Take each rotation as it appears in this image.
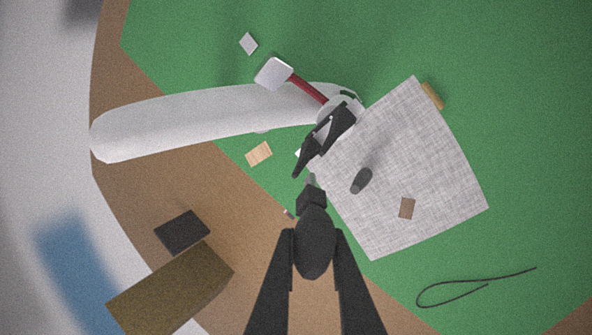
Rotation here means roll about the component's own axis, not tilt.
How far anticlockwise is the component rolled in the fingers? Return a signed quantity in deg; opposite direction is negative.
-28
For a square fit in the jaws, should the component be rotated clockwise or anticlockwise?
Anticlockwise
